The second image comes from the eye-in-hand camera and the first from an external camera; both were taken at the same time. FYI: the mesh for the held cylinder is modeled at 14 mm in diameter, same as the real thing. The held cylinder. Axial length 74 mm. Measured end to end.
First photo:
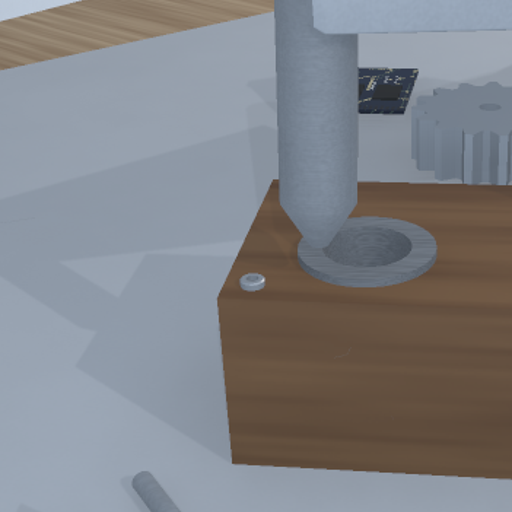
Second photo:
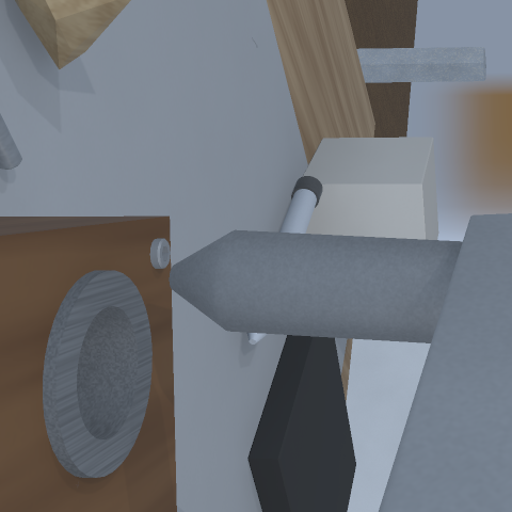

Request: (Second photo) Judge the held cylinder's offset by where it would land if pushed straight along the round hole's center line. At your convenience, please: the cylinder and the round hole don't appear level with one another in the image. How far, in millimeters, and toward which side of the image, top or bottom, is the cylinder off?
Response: Toward the top, 12.9 mm

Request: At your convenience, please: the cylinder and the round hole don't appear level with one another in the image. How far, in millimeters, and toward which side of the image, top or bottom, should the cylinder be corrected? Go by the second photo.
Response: Toward the bottom, 12.9 mm

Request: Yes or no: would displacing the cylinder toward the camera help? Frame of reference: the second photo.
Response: Yes

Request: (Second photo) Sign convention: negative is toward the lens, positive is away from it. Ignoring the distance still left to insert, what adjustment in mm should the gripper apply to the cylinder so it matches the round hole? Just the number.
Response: -5.3

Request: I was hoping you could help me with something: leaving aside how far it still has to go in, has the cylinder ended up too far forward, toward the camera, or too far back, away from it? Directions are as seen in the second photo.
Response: back

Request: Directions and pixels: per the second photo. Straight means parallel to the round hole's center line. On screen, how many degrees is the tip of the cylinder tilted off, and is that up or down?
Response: 3°, up

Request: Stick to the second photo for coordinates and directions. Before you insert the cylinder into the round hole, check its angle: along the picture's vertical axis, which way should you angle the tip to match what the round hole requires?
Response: Down
